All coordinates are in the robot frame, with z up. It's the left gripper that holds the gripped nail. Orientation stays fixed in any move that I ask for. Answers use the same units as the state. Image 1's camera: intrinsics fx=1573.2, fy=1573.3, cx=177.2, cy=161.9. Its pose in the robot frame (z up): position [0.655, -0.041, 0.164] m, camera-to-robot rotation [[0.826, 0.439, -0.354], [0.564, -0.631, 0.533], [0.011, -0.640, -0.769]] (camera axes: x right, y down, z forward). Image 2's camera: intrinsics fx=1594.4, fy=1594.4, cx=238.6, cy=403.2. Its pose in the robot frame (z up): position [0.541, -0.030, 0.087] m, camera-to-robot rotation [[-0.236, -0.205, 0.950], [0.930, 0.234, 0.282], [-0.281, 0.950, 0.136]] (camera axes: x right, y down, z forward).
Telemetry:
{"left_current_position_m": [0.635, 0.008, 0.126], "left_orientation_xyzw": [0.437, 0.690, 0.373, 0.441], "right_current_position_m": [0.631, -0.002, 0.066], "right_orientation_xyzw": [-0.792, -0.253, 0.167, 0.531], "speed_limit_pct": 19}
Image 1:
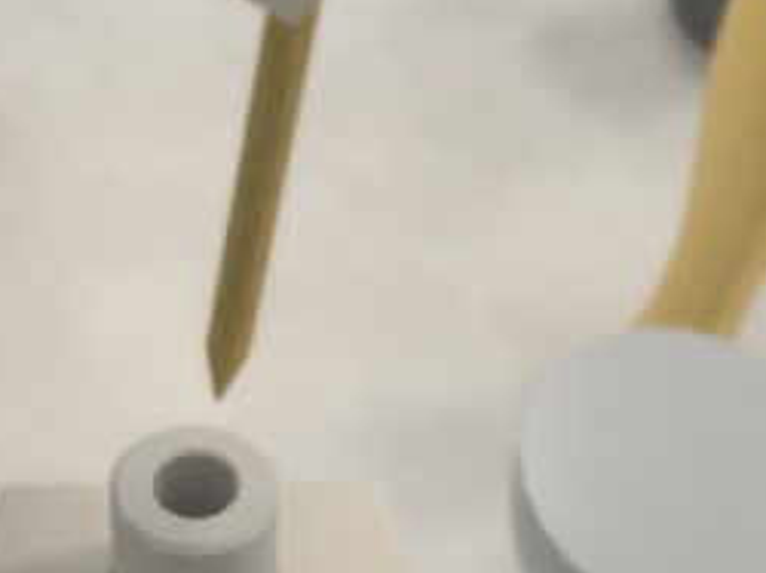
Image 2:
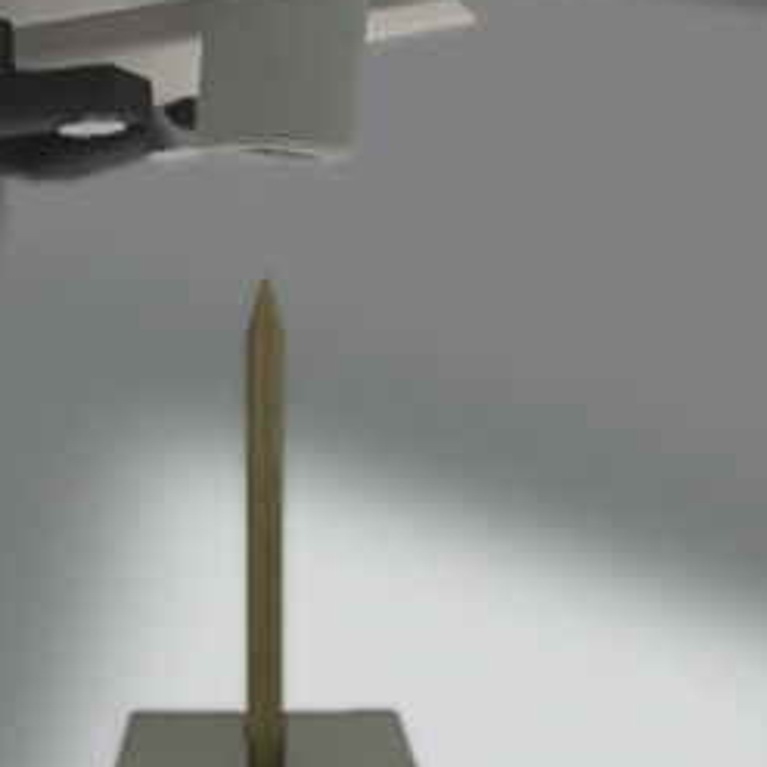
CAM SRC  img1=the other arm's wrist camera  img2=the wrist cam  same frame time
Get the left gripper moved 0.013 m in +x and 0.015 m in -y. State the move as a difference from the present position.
[0.013, -0.015, 0.000]
